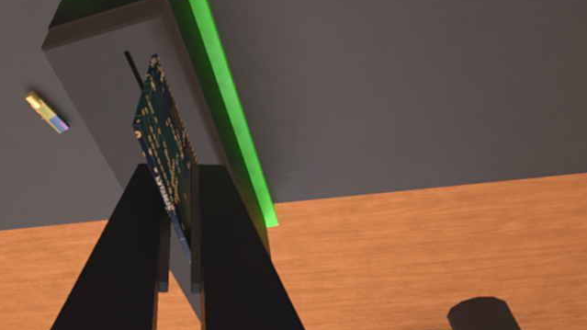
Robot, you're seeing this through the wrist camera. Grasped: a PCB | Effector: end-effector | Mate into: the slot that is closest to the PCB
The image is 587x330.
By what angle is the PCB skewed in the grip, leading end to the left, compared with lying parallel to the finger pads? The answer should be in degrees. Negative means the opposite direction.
0
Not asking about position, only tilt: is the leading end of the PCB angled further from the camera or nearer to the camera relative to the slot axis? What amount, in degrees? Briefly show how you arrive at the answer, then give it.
Leading end at (181, 125)
50 mm back along its center line: (179, 199)
If it were straight, that would be at (179, 245)
The difference has a component of 38.1 px nearer to the camera
At about 2.43 px/mm, that's 38.1 / 2.43 = 15.7 mm
Its tail end leans asin(15.7 / 50) = 18° that way, so its leading end points further from the camera
=> further, 18°
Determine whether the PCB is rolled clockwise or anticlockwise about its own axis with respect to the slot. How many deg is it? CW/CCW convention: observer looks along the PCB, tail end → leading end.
anticlockwise, 2°
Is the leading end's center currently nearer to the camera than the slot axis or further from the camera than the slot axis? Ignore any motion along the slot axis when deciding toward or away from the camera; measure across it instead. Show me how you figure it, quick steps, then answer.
Leading end at (181, 125), slot at (152, 109)
Gap along the axis ≈ 15.2 mm
Pushed straight in, it lands at (182, 99)
Its miss has a component of 11.9 px nearer to the camera
Scale that way ≈ 2.06 px/mm
Offset = 11.9 / 2.06 = 5.8 mm
=> nearer
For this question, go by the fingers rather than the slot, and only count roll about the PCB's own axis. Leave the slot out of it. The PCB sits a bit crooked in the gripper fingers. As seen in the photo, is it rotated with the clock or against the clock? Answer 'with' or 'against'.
against
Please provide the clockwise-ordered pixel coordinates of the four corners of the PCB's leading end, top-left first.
(152, 56), (157, 55), (207, 187), (203, 189)
